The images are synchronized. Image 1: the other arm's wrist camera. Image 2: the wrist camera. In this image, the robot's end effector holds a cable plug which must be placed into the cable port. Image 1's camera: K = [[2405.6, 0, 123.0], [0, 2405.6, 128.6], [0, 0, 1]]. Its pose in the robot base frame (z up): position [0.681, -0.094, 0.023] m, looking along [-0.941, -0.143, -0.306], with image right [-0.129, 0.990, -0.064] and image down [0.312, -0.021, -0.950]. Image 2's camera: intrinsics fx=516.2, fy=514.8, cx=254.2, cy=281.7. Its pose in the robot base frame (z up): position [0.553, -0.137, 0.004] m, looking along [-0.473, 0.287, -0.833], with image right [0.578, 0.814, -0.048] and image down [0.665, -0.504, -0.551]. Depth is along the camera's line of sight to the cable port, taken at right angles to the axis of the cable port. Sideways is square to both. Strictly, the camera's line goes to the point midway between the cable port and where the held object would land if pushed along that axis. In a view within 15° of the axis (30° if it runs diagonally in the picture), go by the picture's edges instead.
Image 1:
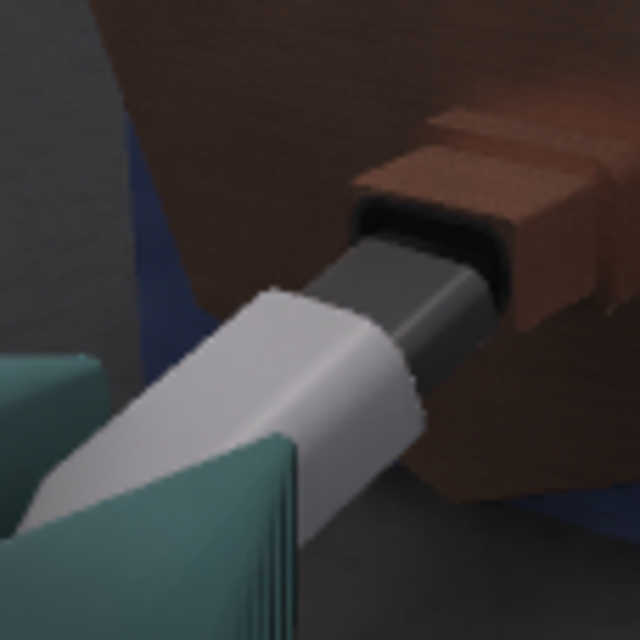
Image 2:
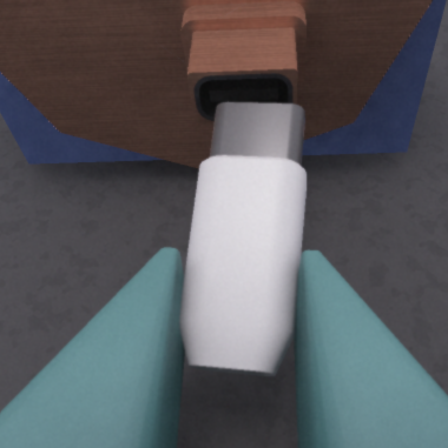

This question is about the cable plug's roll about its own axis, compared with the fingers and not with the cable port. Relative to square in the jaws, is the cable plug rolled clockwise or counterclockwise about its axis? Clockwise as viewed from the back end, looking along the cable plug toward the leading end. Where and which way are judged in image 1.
Counterclockwise
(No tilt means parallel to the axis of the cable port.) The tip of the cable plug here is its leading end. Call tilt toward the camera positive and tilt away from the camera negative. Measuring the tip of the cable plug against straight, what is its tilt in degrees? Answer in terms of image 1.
+16.0°
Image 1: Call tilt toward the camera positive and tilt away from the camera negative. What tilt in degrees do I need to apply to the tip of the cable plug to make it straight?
-16.0°
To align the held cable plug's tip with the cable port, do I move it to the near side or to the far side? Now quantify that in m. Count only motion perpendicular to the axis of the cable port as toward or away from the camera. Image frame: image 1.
0.0021 m to the far side
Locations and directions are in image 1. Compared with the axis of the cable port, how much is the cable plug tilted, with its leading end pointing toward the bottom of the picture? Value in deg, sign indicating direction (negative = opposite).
-12.1
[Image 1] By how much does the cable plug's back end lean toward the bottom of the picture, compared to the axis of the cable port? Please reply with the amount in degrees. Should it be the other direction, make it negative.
12.1
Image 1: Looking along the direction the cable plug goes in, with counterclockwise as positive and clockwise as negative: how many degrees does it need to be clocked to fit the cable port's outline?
-2.6°
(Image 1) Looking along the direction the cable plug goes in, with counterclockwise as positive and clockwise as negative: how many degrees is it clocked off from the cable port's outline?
2.6°
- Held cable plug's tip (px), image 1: (430, 283)
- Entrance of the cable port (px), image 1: (428, 257)
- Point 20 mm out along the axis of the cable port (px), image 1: (276, 334)
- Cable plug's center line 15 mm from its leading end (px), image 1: (308, 391)
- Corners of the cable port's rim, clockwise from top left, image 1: (357, 199), (500, 233), (502, 317), (360, 280)
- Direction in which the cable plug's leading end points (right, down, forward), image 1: [0.70, -0.54, 0.47]
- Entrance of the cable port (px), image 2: (243, 98)
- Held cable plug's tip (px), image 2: (261, 114)
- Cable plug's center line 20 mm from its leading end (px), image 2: (248, 228)
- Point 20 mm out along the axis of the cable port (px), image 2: (241, 185)
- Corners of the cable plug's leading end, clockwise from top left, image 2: (214, 100), (304, 102), (305, 127), (221, 124)
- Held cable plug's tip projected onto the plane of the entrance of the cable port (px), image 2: (261, 100)
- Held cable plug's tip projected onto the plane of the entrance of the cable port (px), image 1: (456, 270)
